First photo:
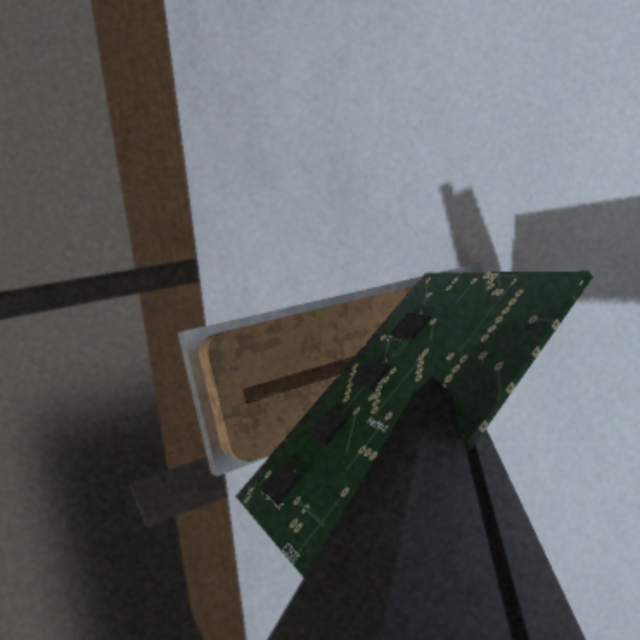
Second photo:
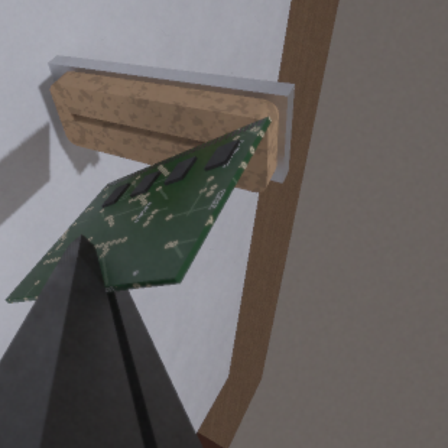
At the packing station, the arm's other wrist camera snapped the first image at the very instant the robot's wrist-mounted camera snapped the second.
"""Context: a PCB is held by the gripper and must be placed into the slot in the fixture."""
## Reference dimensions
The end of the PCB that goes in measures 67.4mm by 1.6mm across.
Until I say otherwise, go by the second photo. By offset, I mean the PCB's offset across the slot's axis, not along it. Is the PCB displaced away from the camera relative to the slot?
No
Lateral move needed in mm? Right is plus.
-11.5 mm
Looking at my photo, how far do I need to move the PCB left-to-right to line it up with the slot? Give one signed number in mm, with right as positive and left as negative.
-11.5 mm
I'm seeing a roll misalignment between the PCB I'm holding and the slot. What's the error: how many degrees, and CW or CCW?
34° CCW
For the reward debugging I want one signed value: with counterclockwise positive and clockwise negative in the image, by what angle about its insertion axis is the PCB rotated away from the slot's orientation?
34°
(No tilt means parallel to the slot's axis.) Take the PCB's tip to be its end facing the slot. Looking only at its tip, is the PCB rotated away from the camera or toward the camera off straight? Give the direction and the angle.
Away from the camera, 8°
